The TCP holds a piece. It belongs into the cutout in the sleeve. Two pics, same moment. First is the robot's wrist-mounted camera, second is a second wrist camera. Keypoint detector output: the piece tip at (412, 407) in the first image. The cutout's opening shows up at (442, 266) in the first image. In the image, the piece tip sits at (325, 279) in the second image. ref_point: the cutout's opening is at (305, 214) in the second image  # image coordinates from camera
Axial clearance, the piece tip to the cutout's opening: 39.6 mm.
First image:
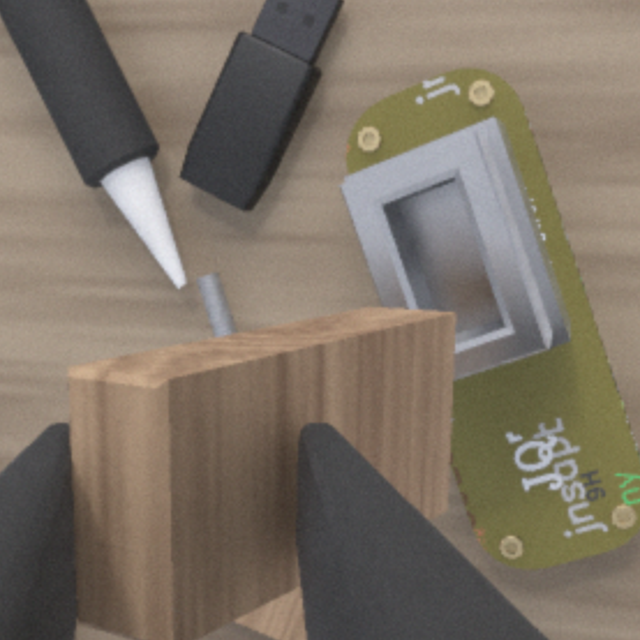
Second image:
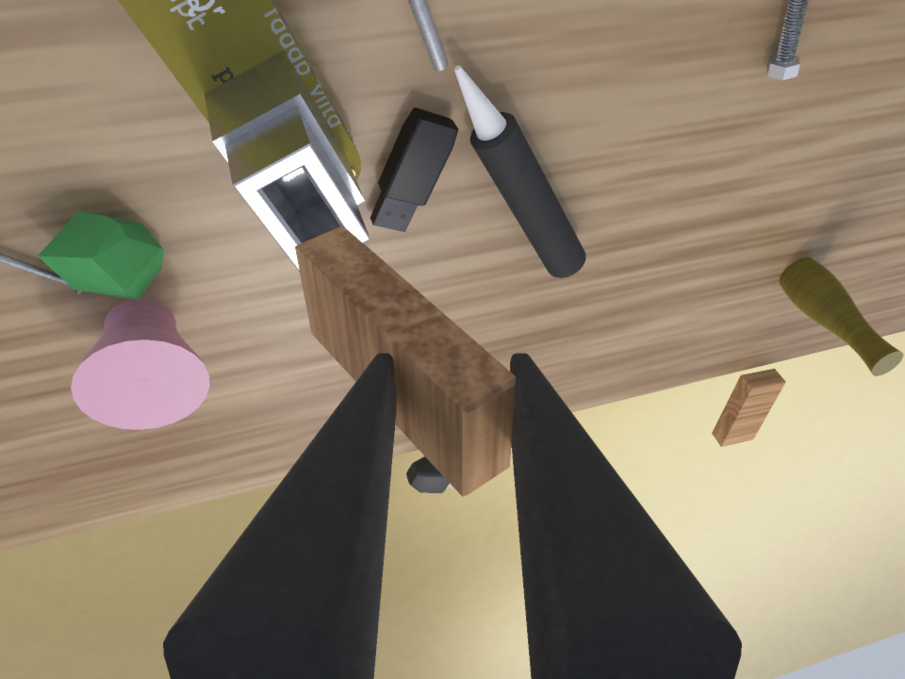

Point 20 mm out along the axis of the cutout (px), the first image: (425, 277)
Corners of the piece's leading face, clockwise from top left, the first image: (378, 312), (452, 317), (445, 502), (374, 490)
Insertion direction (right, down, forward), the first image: [0.29, -0.22, 0.93]
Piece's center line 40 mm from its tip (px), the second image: (455, 408)
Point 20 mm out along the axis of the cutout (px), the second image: (321, 266)
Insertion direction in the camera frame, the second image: [-0.30, -0.67, 0.67]
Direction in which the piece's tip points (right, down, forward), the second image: [-0.61, -0.55, 0.57]
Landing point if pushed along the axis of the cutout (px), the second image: (291, 169)
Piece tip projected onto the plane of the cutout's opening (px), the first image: (449, 357)

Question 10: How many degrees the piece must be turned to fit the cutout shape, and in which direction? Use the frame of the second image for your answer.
21° counterclockwise

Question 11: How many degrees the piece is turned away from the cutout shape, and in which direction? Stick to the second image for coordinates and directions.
21° clockwise

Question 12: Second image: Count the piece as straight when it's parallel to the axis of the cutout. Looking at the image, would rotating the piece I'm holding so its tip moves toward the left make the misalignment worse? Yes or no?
Yes

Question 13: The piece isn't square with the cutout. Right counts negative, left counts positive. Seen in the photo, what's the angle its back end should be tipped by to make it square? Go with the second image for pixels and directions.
20°

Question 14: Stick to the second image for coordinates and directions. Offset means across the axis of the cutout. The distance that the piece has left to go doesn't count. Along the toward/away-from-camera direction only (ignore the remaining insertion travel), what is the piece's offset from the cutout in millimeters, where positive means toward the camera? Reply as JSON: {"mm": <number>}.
{"mm": 12.4}

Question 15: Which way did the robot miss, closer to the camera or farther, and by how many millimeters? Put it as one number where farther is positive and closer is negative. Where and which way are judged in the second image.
-12.4 mm

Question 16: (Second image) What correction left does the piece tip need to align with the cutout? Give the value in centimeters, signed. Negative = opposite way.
-0.01

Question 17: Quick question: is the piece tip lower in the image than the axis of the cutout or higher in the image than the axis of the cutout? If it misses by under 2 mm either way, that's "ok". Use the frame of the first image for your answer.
Lower

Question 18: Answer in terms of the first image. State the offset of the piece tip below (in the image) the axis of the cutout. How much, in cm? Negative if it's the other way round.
1.24
